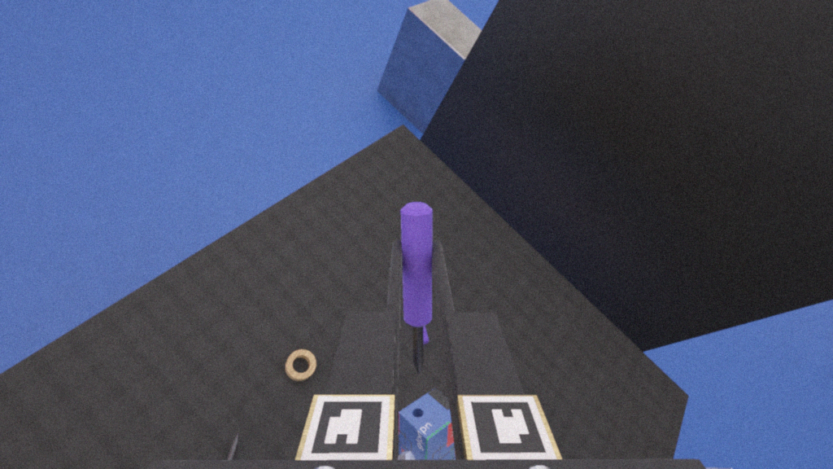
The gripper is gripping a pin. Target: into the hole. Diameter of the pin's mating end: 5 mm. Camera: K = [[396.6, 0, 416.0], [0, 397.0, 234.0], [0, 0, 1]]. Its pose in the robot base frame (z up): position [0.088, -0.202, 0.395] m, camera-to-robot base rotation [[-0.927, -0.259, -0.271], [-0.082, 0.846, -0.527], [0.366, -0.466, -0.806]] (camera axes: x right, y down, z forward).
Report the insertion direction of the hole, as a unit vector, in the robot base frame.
[-0.33, 0.58, -0.74]
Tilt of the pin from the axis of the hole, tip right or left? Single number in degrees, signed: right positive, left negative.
1
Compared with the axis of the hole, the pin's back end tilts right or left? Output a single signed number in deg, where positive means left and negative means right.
1
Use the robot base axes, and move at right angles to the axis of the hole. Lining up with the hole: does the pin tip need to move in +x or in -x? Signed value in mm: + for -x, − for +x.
0
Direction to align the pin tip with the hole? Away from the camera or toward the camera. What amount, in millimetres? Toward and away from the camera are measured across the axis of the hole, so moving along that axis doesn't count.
1 mm away
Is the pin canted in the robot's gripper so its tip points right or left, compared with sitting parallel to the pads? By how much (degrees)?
2 deg right
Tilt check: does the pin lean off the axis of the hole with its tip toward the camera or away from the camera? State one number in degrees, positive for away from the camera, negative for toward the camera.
0
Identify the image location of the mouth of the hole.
(417, 412)
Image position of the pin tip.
(418, 373)
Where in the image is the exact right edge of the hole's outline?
(423, 413)
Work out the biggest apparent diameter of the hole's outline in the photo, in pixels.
11
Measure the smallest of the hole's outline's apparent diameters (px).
9
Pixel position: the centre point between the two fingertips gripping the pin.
(416, 250)
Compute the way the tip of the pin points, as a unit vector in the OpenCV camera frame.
[0.01, 0.92, 0.39]
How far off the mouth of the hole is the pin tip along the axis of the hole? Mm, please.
26 mm
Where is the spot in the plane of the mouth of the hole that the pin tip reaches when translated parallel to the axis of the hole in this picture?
(417, 414)
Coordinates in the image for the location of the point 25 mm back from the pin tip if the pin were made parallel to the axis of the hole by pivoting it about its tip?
(419, 329)
